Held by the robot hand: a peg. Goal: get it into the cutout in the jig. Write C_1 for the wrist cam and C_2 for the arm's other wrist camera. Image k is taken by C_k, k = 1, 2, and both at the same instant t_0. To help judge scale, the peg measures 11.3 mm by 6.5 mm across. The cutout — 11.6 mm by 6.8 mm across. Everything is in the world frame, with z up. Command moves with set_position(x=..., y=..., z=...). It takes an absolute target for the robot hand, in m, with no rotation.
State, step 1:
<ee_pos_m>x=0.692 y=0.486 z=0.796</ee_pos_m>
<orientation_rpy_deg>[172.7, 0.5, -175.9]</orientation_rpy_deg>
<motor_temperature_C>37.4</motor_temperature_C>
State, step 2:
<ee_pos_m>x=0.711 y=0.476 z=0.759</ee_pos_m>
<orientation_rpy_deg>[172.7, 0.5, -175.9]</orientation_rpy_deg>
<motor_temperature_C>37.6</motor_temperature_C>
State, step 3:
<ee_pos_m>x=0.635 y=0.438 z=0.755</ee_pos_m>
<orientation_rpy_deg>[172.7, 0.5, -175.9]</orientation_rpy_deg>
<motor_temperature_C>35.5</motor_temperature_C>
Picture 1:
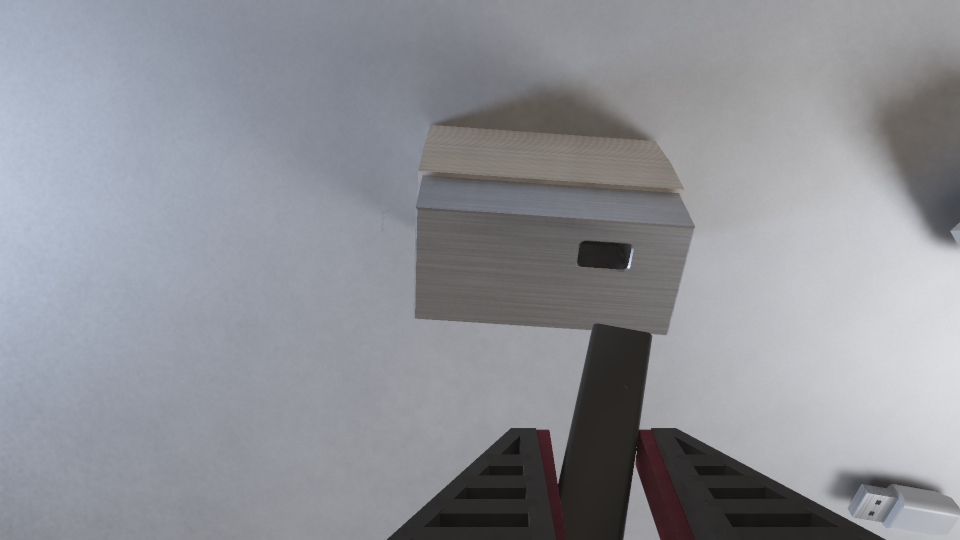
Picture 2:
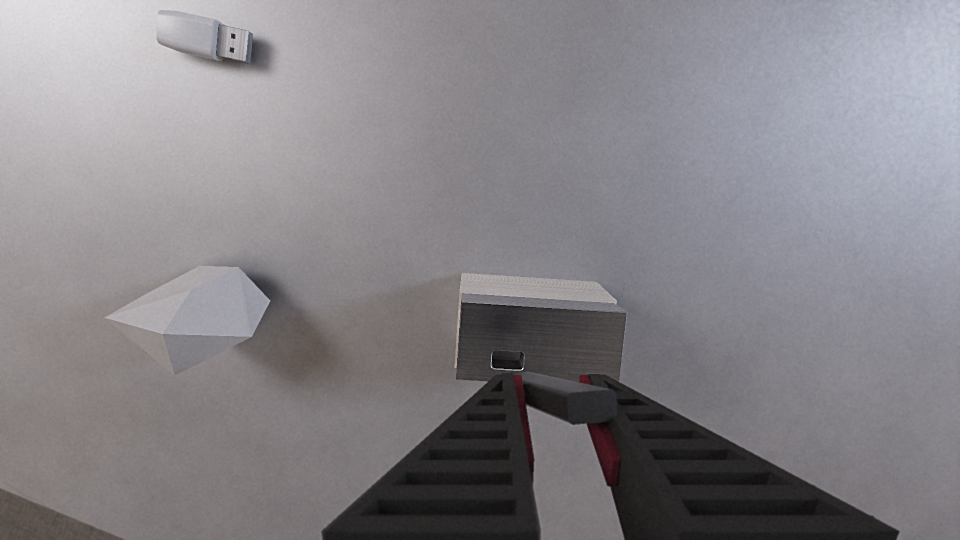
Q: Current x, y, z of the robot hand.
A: x=0.635 y=0.438 z=0.755
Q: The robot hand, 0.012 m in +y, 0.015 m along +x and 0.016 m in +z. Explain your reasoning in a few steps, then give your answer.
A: Now at x=0.635 y=0.438 z=0.755
Move by x=0.015 y=0.012 z=0.016
x: 0.635 + 0.015 = 0.650
y: 0.438 + 0.012 = 0.450
z: 0.755 + 0.016 = 0.771
=> set_position(x=0.650, y=0.450, z=0.771)
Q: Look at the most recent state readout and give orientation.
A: [172.7, 0.5, -175.9]
